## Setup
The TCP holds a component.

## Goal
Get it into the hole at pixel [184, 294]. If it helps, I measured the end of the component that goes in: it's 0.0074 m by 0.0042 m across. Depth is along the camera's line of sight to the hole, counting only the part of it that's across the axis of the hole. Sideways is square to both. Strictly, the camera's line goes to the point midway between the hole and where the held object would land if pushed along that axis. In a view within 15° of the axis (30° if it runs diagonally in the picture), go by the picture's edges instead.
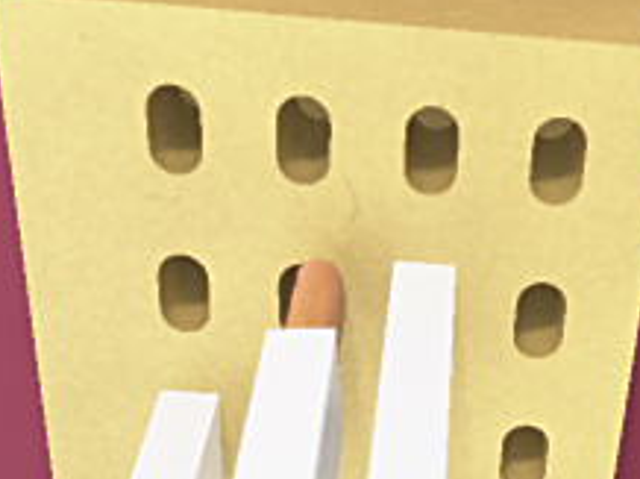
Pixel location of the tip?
[321, 295]

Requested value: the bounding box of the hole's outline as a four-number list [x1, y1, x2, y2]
[157, 254, 210, 332]

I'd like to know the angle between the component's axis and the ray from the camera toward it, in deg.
27

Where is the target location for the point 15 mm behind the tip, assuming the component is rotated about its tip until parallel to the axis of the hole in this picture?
[305, 377]

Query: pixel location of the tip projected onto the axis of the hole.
[181, 300]

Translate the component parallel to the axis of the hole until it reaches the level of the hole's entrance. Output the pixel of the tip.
[322, 288]

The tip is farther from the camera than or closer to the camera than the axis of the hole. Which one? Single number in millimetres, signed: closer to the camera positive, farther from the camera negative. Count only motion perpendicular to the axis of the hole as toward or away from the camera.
5.0

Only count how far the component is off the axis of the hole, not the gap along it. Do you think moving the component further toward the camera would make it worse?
Yes

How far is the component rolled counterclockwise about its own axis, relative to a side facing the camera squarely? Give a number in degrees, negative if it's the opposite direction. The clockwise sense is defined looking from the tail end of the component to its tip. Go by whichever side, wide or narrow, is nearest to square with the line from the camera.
13

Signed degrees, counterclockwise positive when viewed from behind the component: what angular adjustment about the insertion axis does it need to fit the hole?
-5

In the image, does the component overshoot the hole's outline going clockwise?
No.

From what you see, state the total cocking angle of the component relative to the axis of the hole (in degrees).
1
